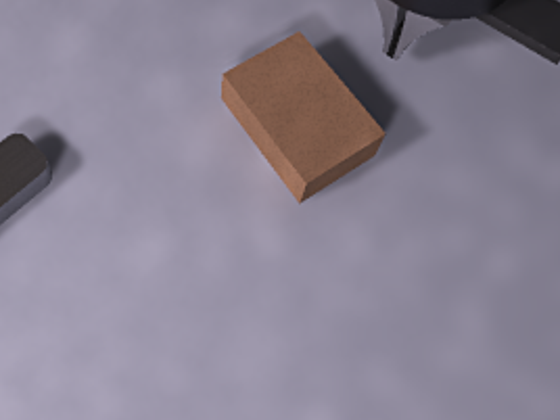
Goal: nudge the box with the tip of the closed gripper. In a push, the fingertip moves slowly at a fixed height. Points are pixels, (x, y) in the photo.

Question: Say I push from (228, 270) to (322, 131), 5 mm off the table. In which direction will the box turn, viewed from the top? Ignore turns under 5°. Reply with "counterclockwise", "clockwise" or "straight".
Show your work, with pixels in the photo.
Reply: In the photo, it goes mostly up.
The center of mass is at (299, 115). Projected to the push's height, it's at (297, 122).
The push's line passes right of the center of mass.
Pushing up, right of the center of mass, turns it counterclockwise.
Answer: counterclockwise
